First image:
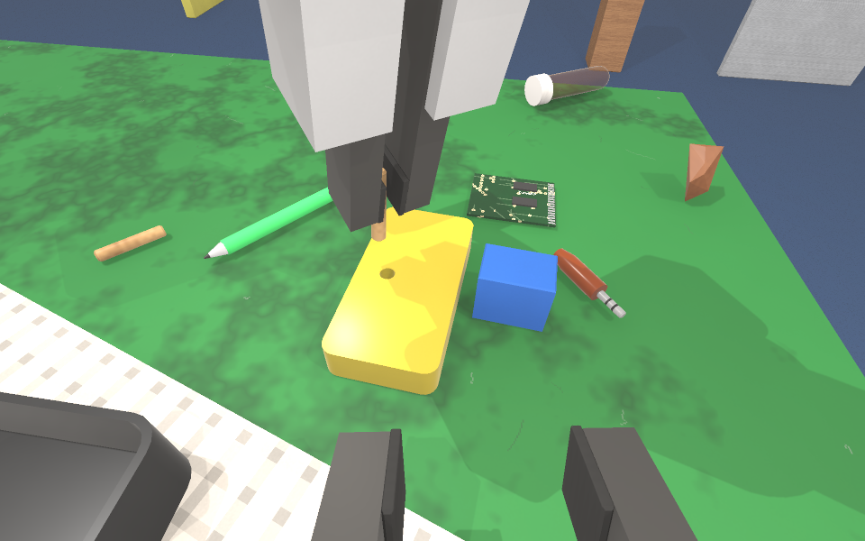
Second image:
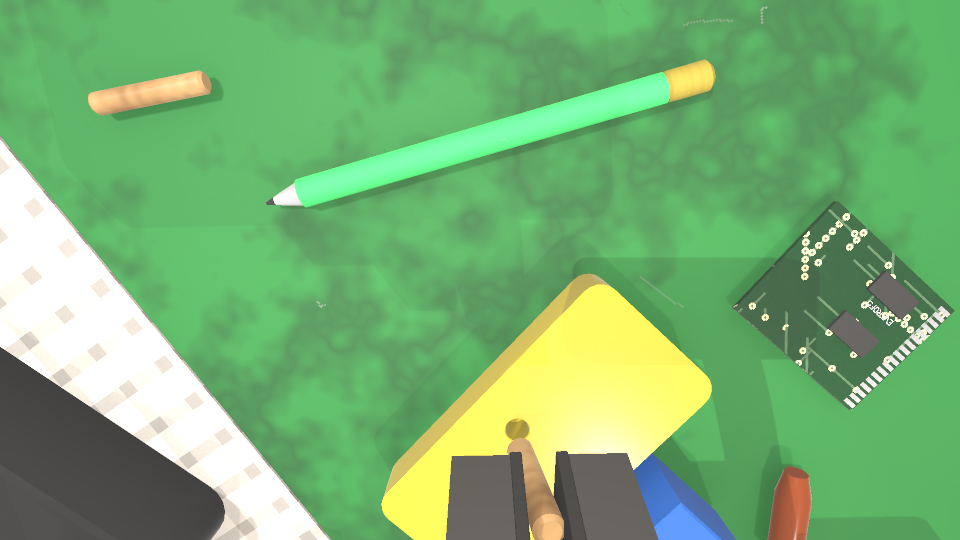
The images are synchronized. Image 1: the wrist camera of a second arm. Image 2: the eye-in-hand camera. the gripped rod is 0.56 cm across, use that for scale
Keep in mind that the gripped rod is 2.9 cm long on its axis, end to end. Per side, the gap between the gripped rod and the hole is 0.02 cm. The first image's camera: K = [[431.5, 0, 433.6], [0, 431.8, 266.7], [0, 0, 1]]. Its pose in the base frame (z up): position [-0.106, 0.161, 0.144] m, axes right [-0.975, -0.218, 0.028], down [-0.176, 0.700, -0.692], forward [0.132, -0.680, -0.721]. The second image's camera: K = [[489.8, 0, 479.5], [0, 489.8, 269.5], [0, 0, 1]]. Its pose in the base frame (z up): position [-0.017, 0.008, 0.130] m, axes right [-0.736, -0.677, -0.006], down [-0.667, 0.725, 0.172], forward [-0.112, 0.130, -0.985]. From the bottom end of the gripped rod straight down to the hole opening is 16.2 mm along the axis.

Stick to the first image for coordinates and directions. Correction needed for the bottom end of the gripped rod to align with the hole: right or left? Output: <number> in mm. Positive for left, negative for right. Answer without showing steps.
-2
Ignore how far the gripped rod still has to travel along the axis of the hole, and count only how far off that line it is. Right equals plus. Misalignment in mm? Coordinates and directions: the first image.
-2 mm
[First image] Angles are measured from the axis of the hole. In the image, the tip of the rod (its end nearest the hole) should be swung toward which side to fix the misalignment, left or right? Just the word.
right
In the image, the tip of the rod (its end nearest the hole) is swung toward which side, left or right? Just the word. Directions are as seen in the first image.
left
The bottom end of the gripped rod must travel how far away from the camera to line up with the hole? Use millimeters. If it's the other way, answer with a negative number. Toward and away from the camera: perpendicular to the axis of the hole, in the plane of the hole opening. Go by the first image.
-4
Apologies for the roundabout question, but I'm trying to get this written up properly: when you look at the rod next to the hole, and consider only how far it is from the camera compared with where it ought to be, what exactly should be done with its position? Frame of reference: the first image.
Move it closer to the camera
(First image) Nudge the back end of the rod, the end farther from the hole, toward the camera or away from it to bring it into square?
Toward the camera
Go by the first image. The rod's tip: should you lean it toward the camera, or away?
away
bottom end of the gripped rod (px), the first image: (378, 238)
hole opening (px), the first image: (387, 273)
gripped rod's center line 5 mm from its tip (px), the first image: (378, 227)
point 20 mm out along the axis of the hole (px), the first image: (384, 236)
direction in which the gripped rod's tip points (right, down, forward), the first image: [-0.08, 0.76, 0.64]
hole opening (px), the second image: (517, 430)
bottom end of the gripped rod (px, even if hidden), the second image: (519, 448)
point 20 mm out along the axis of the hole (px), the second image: (523, 476)
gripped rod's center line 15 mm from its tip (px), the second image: (532, 485)
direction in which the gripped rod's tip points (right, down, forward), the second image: [-0.09, -0.11, 0.99]
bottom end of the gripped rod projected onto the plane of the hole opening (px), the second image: (514, 414)
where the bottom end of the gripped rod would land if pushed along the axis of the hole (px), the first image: (381, 267)
